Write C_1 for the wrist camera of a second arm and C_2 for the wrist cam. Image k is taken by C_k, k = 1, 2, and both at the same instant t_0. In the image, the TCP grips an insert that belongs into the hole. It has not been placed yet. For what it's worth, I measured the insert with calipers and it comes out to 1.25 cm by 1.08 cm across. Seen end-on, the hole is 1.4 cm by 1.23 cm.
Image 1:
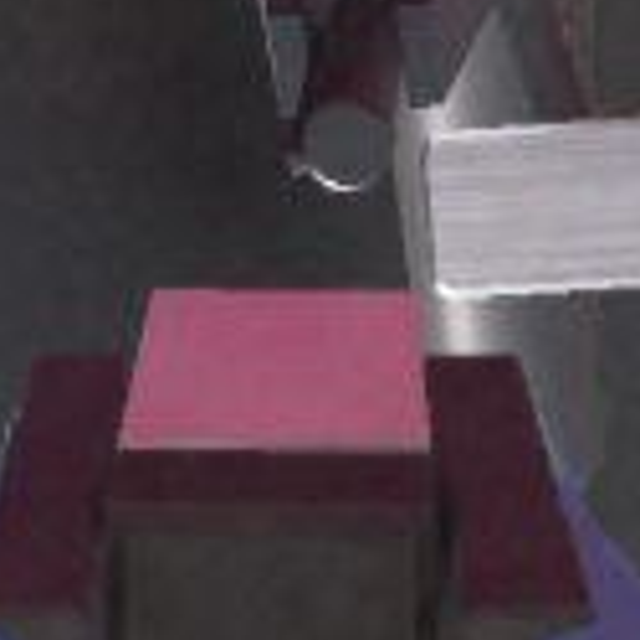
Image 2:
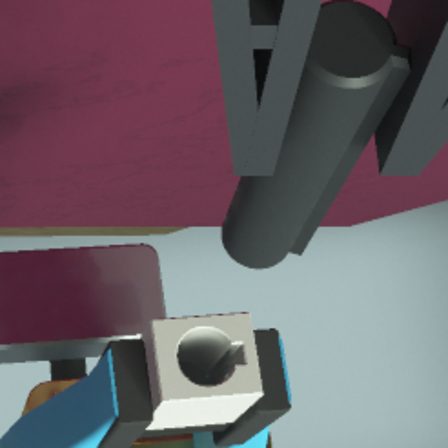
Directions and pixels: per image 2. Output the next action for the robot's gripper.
Tilt the insert's tail end 4 deg to the right, pivoting on its tip. Turn it 21 deg anticlockwise, as seen from its tail end. Shift the insert 6.1 mm to the right and 0.9 mm toward the bottom of the picture. Then push it straight in.

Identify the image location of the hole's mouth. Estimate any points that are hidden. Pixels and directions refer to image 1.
[283, 398]

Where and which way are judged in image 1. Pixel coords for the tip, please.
[347, 145]

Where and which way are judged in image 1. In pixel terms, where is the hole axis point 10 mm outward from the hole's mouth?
[285, 350]

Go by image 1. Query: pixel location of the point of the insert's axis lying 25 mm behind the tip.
[358, 81]

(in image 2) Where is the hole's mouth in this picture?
[206, 356]

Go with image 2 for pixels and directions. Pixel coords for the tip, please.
[255, 237]

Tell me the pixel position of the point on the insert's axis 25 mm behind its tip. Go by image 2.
[290, 164]

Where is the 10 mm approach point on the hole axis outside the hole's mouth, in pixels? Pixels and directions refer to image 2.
[217, 343]

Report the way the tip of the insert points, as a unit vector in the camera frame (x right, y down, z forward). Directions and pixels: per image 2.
[-0.04, 0.30, 0.95]

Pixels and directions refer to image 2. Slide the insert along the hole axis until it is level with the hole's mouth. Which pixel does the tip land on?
[177, 351]

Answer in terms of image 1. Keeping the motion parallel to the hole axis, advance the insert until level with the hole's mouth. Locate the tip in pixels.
[356, 380]

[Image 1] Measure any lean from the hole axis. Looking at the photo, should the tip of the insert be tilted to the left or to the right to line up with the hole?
To the right.

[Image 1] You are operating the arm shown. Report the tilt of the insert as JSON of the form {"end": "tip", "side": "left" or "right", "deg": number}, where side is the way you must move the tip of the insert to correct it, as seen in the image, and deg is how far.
{"end": "tip", "side": "right", "deg": 4}
